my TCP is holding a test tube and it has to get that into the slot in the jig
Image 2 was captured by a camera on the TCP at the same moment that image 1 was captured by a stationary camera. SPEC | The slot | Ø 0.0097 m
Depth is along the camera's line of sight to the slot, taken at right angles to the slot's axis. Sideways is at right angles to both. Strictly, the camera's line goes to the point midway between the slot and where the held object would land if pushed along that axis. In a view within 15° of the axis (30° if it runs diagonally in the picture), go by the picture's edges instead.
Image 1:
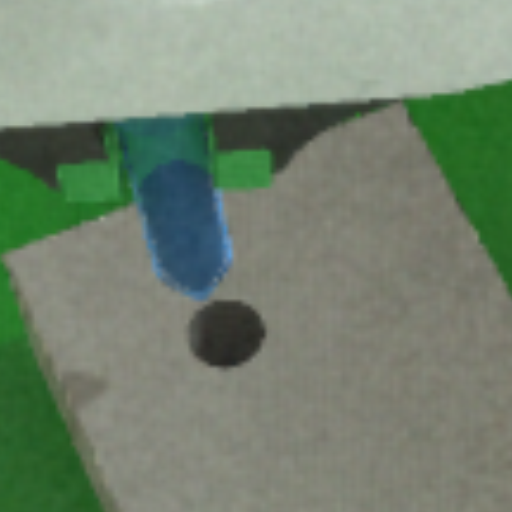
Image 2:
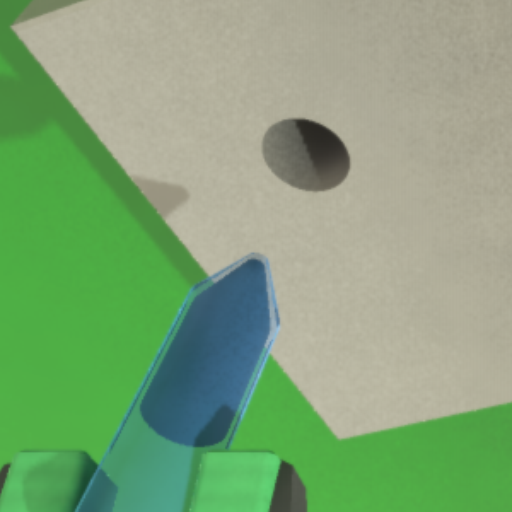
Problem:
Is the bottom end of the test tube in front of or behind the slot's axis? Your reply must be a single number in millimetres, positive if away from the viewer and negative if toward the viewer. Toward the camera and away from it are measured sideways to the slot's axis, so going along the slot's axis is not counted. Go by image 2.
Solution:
3.3
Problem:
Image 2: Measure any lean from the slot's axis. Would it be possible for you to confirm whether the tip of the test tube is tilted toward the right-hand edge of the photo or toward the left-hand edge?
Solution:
It is tilted toward the right-hand edge.
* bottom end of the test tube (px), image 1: (200, 293)
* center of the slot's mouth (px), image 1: (225, 333)
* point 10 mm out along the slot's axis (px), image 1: (219, 293)
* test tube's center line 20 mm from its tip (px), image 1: (178, 201)
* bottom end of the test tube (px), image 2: (258, 260)
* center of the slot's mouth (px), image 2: (306, 156)
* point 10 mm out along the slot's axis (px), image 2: (284, 210)
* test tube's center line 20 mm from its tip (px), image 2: (192, 400)
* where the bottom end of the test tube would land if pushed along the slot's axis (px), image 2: (293, 175)
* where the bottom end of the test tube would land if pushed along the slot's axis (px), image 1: (211, 353)
